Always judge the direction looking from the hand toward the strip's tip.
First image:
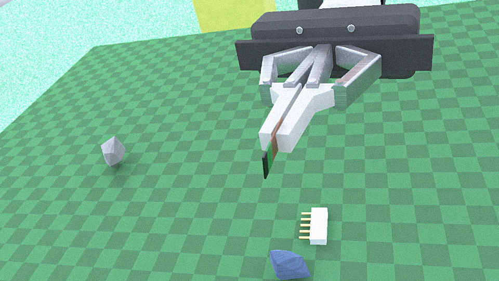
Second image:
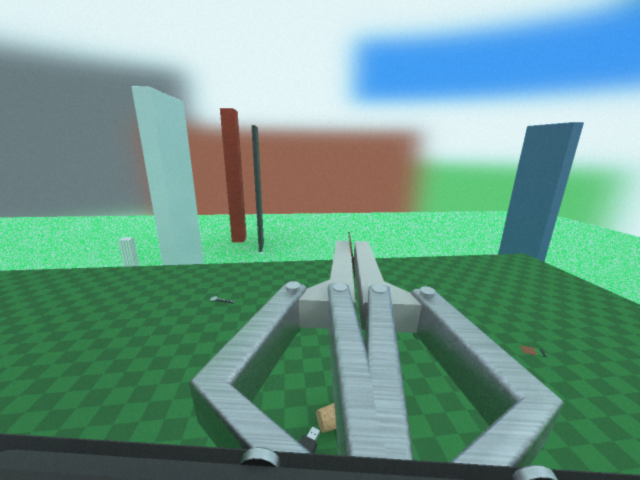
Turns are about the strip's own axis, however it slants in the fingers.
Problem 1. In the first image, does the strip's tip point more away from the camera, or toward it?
Toward

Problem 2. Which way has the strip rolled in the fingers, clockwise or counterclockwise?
Counterclockwise
